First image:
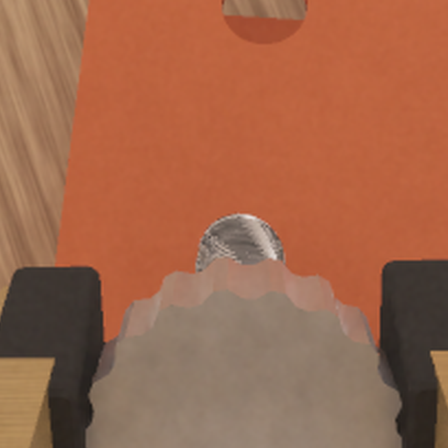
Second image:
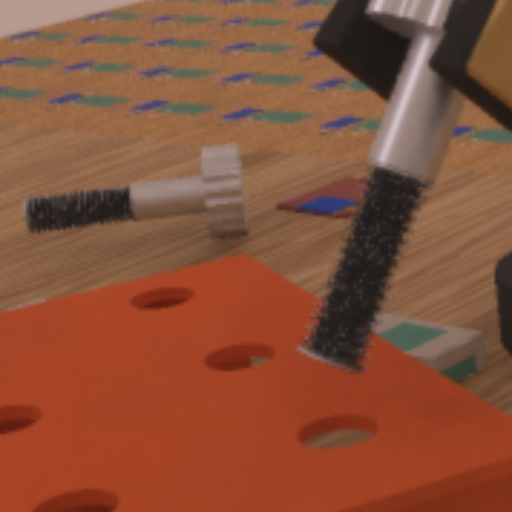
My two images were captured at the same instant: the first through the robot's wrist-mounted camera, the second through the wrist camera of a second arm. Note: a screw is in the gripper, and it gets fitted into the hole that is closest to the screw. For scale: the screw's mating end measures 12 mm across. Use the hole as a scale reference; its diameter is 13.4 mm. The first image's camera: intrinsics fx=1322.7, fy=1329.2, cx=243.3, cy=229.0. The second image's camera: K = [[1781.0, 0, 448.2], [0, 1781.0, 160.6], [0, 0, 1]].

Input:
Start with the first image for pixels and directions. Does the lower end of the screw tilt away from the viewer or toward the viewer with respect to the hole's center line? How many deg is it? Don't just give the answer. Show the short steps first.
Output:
Lower end at (240, 254)
50 mm back along its center line: (242, 382)
If it were straight, that would be at (231, 109)
The difference has a component of 251.0 px toward the viewer
At about 9.55 px/mm, that's 251.0 / 9.55 = 26.3 mm
Its top leans asin(26.3 / 50) = 32° that way, so its lower end points away from the viewer
Answer: 32° away
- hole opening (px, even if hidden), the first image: (241, 277)
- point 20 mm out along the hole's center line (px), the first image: (239, 235)
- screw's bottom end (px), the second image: (329, 363)
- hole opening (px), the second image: (337, 431)
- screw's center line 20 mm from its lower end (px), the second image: (373, 246)
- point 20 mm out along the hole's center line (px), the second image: (323, 315)
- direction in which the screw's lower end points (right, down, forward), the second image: [-0.35, 0.94, -0.06]
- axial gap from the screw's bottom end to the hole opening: 11.8 mm
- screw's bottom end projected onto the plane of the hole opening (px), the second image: (338, 431)
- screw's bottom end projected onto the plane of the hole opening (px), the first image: (241, 278)

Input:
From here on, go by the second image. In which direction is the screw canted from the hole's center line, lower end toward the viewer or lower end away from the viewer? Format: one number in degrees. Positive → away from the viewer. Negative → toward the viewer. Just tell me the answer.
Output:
-16
